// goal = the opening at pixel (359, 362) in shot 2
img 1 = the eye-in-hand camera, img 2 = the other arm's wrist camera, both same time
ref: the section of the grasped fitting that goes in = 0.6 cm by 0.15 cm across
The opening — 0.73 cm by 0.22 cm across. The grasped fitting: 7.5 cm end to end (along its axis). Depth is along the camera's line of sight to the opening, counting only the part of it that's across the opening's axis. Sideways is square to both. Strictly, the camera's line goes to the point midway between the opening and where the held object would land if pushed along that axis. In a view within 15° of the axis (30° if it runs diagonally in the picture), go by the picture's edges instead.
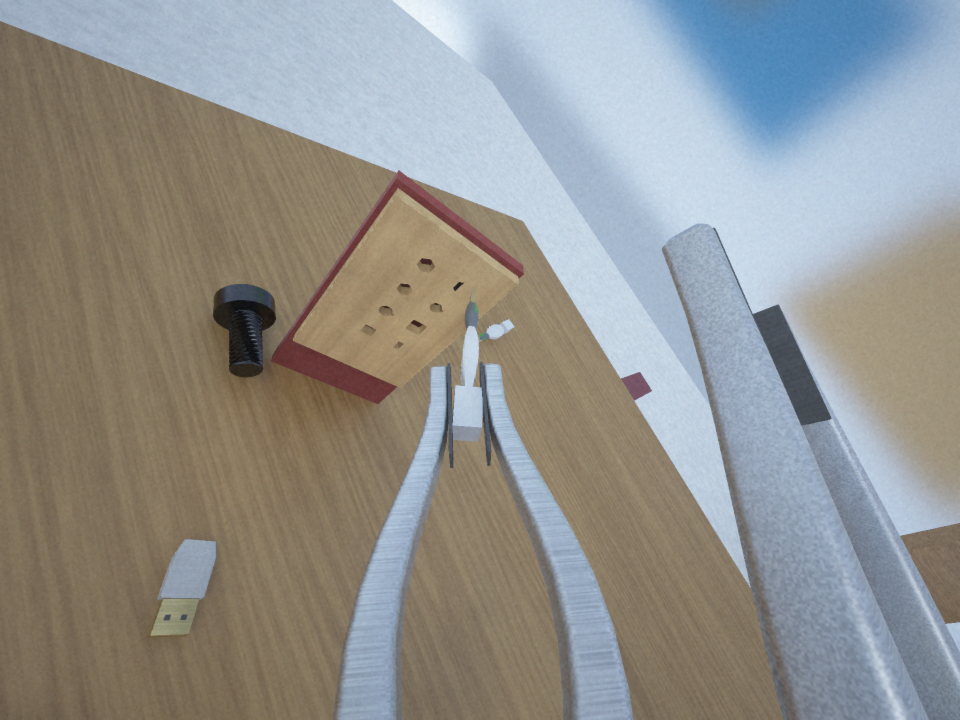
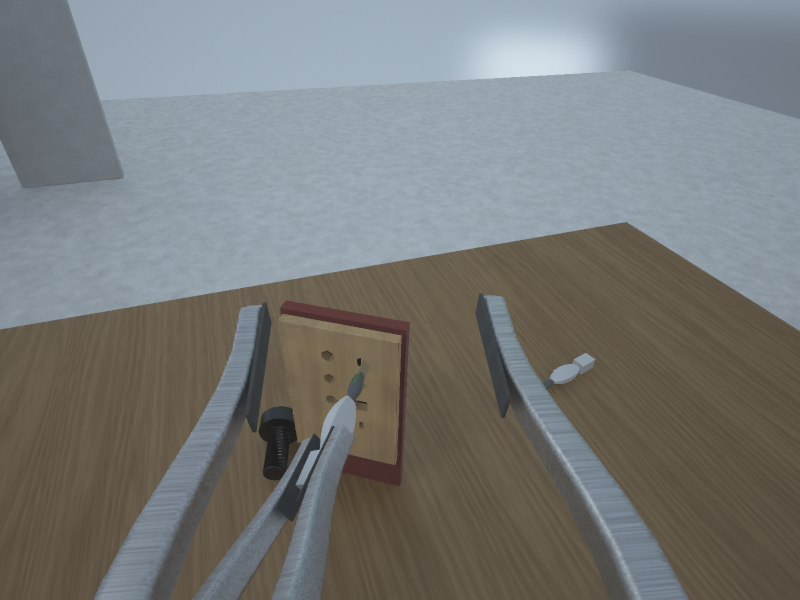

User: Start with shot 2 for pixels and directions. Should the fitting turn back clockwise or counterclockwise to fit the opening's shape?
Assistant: clockwise
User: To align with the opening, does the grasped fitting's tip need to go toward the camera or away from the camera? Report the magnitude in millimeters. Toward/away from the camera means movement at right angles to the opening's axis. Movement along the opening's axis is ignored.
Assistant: away, 6.3 mm
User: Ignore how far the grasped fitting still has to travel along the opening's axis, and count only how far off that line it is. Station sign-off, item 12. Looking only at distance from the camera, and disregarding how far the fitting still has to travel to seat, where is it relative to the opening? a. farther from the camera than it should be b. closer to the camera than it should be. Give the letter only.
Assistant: b
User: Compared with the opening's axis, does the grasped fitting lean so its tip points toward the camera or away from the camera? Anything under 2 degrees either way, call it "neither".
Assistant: toward
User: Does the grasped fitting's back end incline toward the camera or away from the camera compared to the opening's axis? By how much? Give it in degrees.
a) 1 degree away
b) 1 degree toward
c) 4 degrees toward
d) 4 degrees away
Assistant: d
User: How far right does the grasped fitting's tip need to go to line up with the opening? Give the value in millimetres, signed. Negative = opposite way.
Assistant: -3.4
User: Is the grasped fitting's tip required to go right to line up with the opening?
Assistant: no
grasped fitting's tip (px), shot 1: (472, 291)
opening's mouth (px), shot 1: (457, 286)
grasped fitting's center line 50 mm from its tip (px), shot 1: (468, 377)
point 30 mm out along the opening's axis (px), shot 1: (456, 330)
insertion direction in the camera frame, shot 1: [-0.03, -0.76, 0.65]
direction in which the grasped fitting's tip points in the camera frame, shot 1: [0.01, -0.79, 0.62]
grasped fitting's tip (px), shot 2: (365, 363)
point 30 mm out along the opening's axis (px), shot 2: (340, 402)
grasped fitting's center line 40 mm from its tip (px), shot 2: (340, 424)
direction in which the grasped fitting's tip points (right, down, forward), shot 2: [0.25, -0.62, 0.75]
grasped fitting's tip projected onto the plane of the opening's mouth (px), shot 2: (368, 357)
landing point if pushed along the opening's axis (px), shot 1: (472, 285)
